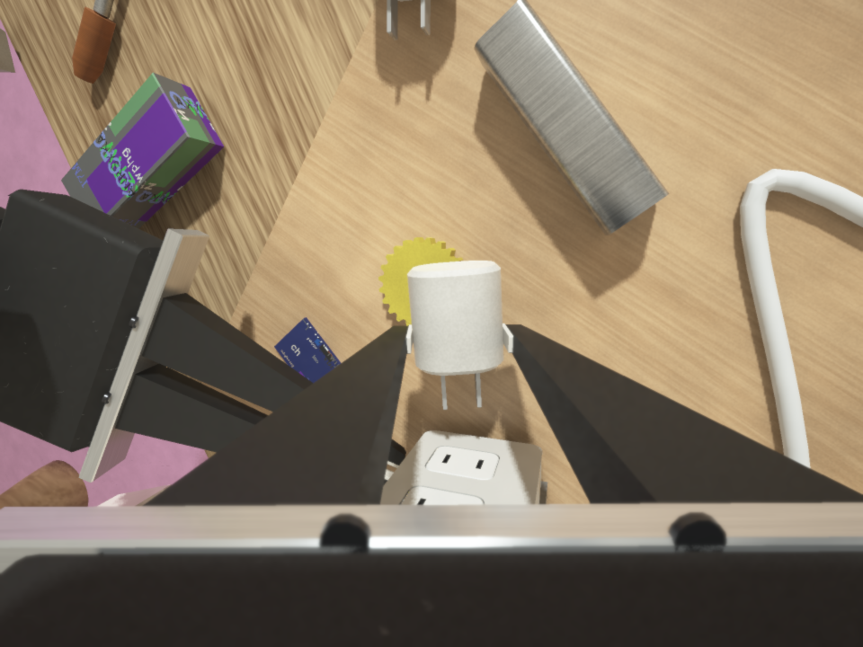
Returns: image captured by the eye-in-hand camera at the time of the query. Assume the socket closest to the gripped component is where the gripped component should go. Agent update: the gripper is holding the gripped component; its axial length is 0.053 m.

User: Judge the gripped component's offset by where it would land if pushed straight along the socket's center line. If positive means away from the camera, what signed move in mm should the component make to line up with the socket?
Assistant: -5 mm
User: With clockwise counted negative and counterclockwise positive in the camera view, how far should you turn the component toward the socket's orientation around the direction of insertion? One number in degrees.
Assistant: -18°
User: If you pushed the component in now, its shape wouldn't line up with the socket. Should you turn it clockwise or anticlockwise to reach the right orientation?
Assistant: Turn it clockwise.
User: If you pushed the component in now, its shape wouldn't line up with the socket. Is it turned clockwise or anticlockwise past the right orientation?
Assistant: It's turned anticlockwise past it.
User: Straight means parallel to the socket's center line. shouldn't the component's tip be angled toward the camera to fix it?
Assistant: yes
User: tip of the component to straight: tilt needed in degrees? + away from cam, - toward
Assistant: -4°
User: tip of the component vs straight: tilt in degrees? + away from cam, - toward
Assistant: +4°
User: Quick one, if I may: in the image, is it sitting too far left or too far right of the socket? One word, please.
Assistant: left
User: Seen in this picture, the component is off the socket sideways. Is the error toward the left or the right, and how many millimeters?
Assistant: Toward the left, 1 mm
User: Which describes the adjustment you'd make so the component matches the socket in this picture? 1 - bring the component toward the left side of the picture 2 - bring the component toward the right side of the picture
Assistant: 2
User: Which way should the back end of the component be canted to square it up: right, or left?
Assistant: It should be canted right.
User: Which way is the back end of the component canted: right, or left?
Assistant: It's canted left.
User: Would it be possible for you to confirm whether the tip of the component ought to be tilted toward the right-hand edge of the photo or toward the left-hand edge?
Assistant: It ought to be tilted toward the left-hand edge.
